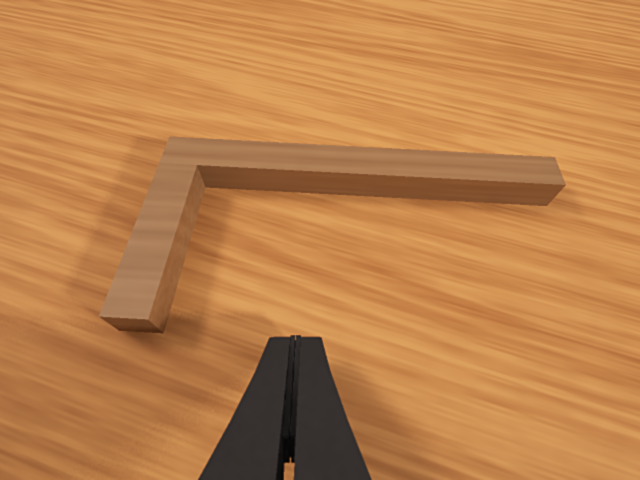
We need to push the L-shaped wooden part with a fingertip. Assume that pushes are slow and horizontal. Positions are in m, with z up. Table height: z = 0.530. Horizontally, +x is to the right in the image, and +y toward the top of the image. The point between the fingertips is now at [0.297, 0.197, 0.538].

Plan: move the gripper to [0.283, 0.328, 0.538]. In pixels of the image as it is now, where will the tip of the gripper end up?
[277, 85]

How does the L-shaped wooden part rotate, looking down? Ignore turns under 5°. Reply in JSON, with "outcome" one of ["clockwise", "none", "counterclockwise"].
{"outcome": "clockwise"}

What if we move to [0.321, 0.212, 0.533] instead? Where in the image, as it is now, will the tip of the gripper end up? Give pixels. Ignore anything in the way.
[366, 306]

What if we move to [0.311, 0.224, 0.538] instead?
[337, 269]

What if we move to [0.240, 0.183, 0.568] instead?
[30, 367]

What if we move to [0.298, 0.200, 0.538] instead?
[299, 335]
